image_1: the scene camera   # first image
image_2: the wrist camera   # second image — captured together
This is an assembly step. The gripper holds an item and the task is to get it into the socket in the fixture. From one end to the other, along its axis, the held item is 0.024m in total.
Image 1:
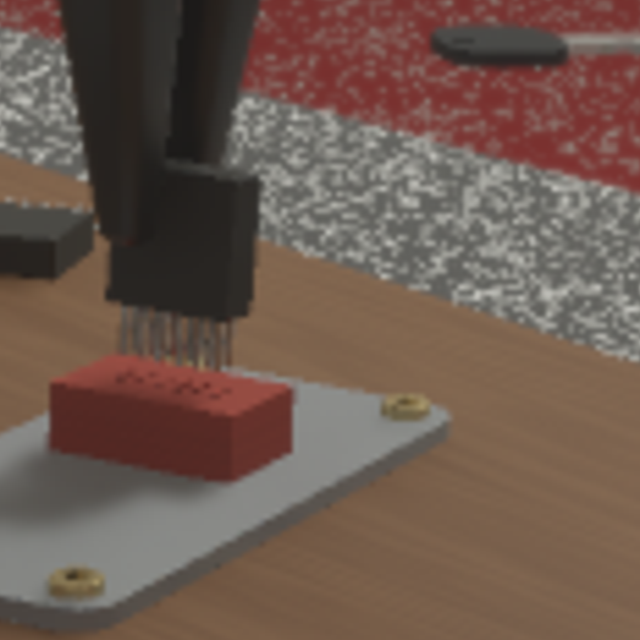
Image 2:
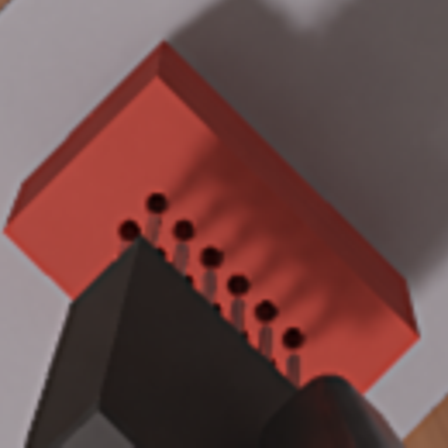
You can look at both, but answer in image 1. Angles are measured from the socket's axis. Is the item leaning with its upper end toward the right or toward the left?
Its upper end is leaning toward the right.
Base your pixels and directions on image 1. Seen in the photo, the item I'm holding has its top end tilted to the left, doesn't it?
No
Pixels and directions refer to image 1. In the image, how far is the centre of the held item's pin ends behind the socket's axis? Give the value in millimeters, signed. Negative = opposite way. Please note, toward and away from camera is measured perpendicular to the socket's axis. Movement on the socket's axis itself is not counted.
0.0
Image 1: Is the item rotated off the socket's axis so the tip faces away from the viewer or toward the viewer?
Toward
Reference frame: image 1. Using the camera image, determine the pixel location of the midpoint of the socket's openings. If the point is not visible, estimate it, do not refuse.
(173, 383)
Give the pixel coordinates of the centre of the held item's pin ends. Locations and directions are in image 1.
(174, 361)
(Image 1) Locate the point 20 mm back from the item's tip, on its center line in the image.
(186, 200)
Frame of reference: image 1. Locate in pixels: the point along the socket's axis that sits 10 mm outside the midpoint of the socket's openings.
(176, 304)
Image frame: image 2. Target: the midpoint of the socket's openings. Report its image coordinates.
(211, 285)
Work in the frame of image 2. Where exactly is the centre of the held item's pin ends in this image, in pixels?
(210, 304)
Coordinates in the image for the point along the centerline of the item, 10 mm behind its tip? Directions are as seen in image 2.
(197, 394)
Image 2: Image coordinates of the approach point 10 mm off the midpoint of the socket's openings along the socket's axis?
(208, 360)
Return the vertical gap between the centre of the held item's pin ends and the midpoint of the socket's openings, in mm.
2.8 mm
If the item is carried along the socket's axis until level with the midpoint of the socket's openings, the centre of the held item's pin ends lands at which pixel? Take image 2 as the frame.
(211, 285)
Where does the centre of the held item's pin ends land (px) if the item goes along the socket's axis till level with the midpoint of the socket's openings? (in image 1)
(173, 383)
